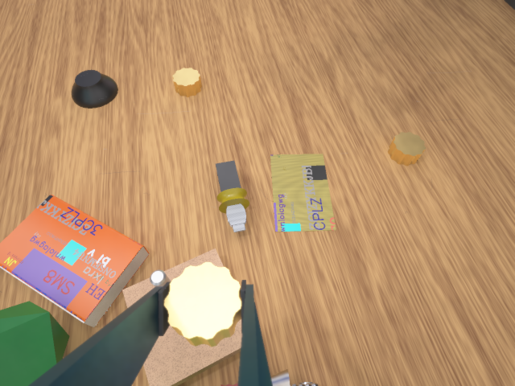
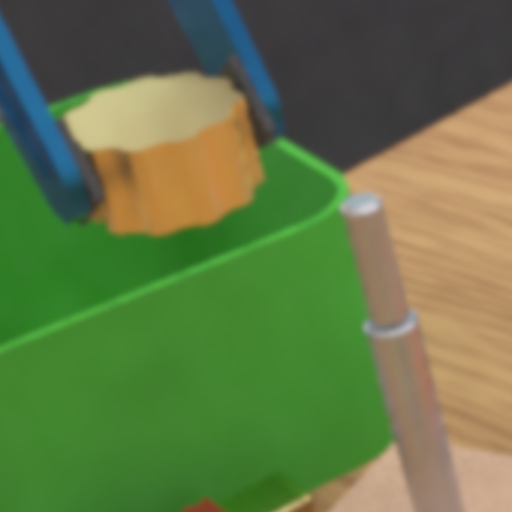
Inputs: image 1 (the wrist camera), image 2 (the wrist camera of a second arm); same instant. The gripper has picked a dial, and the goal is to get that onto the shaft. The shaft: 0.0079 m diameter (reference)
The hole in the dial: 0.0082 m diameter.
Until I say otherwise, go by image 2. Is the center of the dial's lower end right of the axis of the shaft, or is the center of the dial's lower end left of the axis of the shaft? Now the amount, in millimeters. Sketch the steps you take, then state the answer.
Bottom at [176, 192], shaft at [360, 200]
Gap along the axis ≈ 7.4 mm
Pushed straight on, it lands at [188, 228]
Its miss has a component of 172.8 px left
Scale that way ≈ 5.53 px/mm
Offset = 172.8 / 5.53 = 31.2 mm
So: Left, 31.2 mm
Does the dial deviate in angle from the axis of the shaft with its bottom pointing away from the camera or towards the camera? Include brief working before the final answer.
Bottom at [176, 192]
10 mm back along its center line: [161, 142]
If it were straight, that would be at [159, 141]
The difference has a component of 1.0 px towards the camera
At about 2.03 px/mm, that's 1.0 / 2.03 = 0.5 mm
Its tail end leans asin(0.5 / 10) = 3° that way, so its bottom points away from the camera
So: Away
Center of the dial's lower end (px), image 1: [208, 309]
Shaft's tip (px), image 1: [157, 276]
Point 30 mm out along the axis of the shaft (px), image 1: [139, 254]
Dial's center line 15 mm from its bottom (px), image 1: [203, 299]
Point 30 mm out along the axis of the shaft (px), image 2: [320, 45]
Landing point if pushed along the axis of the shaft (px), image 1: [209, 312]
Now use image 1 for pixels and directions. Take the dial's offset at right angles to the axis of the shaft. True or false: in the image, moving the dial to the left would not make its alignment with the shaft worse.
True
